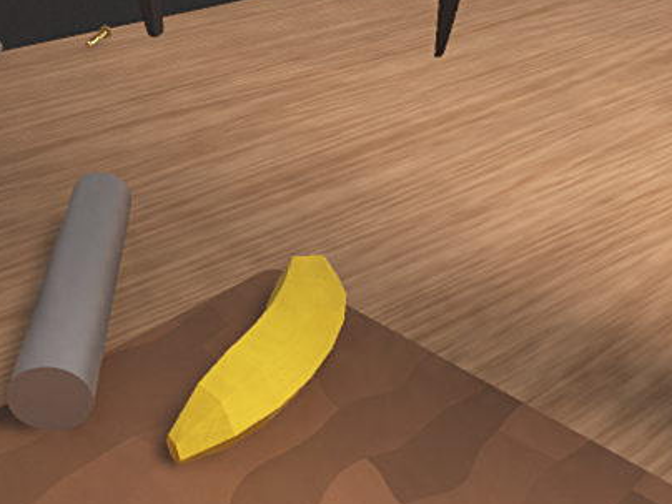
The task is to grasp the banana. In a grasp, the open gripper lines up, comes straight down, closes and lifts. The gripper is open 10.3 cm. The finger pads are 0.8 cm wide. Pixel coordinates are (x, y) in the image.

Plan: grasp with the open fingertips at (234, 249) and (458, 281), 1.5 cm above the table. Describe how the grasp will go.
It slips out as the fingers close.
